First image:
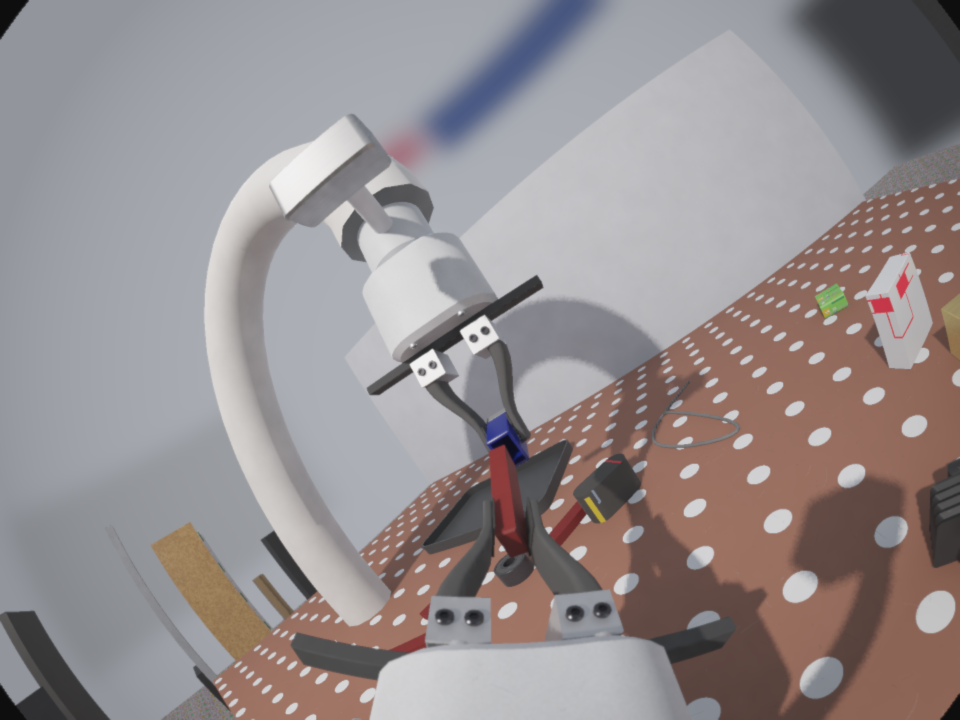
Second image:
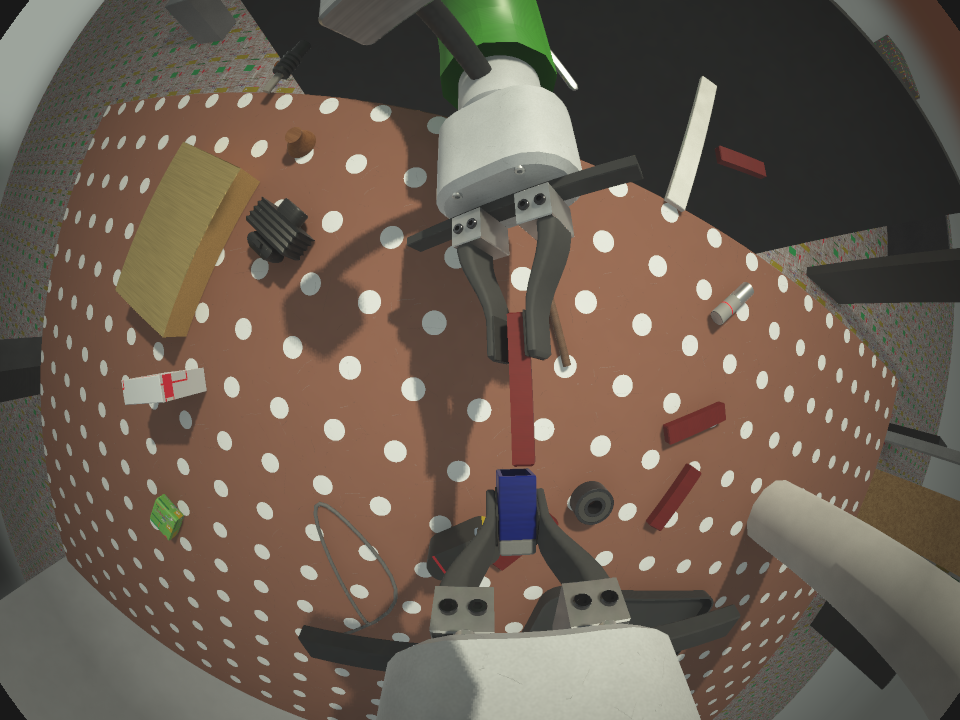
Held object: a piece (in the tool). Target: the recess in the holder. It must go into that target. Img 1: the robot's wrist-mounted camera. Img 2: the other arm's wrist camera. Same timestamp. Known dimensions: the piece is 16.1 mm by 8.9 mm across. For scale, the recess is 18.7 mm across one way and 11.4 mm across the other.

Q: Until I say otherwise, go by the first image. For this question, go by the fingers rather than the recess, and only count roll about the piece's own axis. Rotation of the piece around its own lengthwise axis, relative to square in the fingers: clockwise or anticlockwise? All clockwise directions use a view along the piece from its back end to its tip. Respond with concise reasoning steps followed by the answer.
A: Across its tip, its midline runs from (496, 460) to (508, 456)
Square in the fingers, that would run from (495, 458) to (509, 458)
So it's rolled about 25° anticlockwise
So: anticlockwise

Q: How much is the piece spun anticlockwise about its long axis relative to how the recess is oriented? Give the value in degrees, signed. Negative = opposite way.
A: -10

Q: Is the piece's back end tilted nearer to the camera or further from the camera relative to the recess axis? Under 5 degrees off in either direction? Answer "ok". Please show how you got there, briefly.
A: If it were straight, the piece would be seen about 31° from end-on
It's seen about 33° from end-on
Its back end leans 33 - 31 = 2° further from the camera, so its tip points nearer to the camera
So: ok

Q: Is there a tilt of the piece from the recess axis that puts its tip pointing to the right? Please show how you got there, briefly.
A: Tip at (502, 458)
50 mm back along its center line: (510, 521)
If it were straight, that would be at (506, 518)
The difference has a component of 3.9 px to the right
At about 2.38 px/mm, that's 3.9 / 2.38 = 1.6 mm
Its back end leans asin(1.6 / 50) = 2° that way, so its tip points to the left
So: no

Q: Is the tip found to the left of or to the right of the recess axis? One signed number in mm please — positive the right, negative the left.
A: -3.4

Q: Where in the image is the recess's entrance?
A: (508, 451)

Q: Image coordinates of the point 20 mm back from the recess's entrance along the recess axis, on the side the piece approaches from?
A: (510, 471)

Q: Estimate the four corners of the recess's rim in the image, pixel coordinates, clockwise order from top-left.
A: (489, 444), (507, 434), (526, 458), (508, 468)

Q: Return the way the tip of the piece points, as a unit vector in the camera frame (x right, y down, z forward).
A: [-0.02, -0.31, 0.95]

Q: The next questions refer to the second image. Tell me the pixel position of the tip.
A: (524, 465)

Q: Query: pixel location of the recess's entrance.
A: (514, 472)

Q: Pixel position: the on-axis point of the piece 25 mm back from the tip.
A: (522, 405)

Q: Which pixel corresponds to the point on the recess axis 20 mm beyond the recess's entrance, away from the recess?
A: (514, 424)

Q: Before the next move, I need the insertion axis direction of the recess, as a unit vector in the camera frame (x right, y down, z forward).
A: [0.02, 0.99, -0.16]

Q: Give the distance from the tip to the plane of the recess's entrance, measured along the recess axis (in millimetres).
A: 2.8

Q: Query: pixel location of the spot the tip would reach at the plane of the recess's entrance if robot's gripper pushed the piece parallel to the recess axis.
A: (524, 471)

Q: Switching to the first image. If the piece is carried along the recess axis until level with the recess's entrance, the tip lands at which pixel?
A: (502, 455)
